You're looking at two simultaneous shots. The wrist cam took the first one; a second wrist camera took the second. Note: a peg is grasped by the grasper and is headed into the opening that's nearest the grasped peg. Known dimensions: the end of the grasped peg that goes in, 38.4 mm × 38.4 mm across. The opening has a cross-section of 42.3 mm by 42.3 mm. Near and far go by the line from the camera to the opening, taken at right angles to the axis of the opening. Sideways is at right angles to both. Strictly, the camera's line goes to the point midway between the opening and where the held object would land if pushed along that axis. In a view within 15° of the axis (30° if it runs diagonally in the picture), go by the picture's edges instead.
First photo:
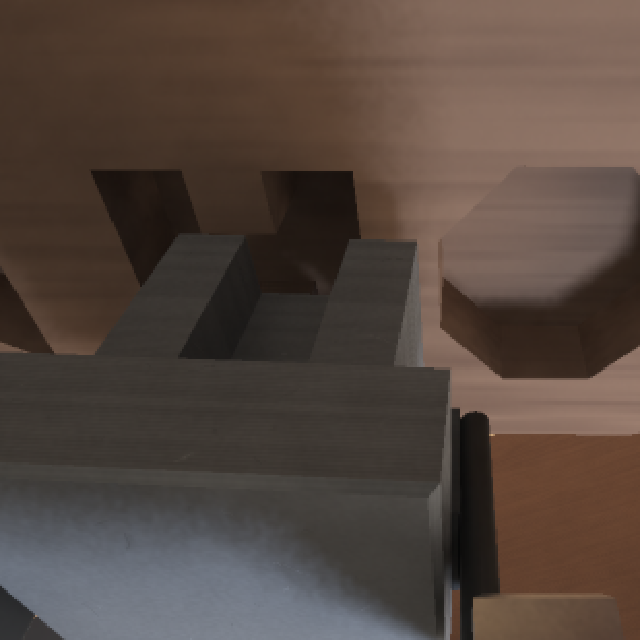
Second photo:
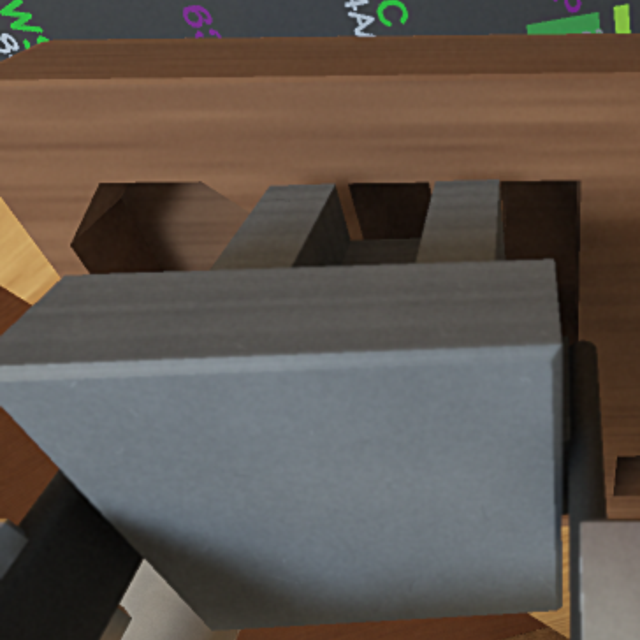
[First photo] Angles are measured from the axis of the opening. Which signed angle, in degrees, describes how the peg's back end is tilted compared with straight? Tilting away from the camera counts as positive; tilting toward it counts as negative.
+2.8°

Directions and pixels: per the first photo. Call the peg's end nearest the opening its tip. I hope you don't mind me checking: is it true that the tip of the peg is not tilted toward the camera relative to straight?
No

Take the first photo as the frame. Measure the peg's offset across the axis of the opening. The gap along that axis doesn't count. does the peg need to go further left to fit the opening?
yes
